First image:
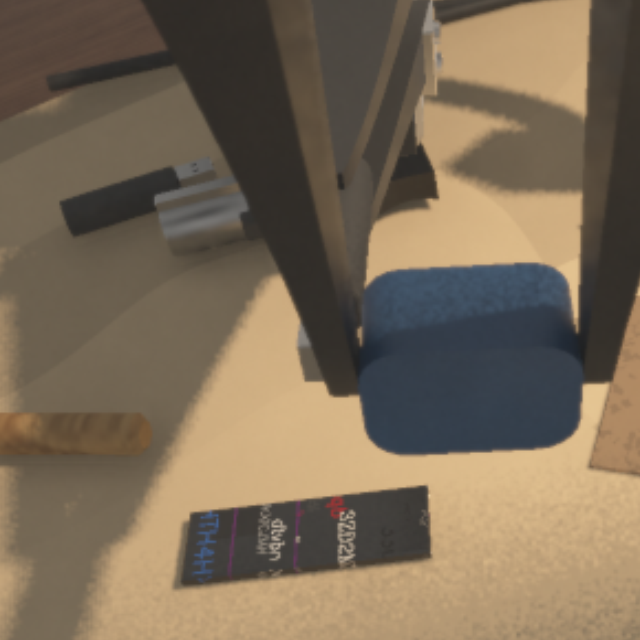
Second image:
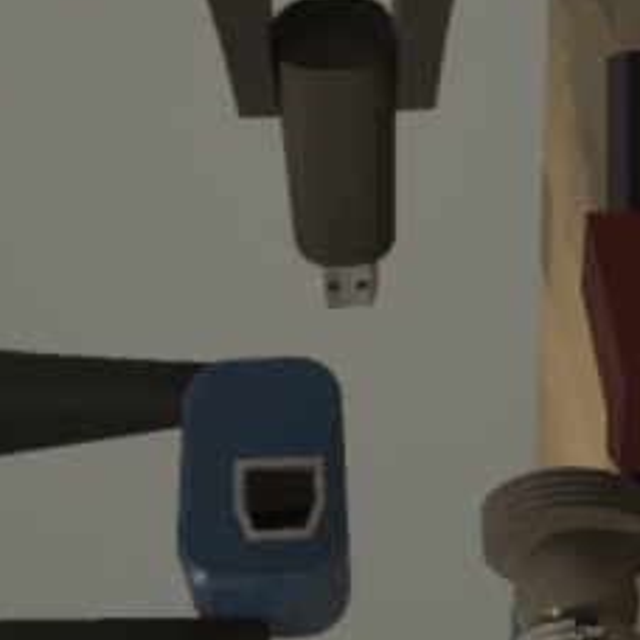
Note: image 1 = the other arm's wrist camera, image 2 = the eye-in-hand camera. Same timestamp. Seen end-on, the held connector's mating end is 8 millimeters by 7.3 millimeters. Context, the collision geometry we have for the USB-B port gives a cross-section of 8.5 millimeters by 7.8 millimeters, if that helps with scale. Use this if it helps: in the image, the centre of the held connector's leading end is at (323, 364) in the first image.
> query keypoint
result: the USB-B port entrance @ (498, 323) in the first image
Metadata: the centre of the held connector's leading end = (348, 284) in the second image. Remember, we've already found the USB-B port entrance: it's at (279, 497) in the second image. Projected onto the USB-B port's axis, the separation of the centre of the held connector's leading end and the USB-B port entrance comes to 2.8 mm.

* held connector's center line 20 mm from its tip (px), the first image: (333, 280)
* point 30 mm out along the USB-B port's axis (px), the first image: (488, 202)
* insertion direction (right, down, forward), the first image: [0.03, 0.73, -0.68]
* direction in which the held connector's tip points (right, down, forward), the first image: [0.01, 0.74, -0.67]
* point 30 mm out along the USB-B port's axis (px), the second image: (260, 373)
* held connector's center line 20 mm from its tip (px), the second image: (342, 195)
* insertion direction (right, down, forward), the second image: [0.04, 0.65, 0.76]
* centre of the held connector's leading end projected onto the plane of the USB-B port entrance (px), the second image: (348, 295)
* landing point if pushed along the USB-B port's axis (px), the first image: (322, 377)
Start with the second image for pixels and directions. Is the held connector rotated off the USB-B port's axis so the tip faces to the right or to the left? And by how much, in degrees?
1 degree right
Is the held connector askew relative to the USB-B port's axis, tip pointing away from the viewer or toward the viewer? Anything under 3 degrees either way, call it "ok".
ok
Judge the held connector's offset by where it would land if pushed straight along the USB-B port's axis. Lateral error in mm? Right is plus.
10.8 mm
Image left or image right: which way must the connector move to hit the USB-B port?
Image left
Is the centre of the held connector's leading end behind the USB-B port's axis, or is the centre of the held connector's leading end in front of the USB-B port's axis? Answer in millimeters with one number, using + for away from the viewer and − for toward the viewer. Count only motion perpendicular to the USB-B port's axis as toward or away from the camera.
26.7
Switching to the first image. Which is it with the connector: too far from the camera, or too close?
Too far from the camera, 11.6 mm.
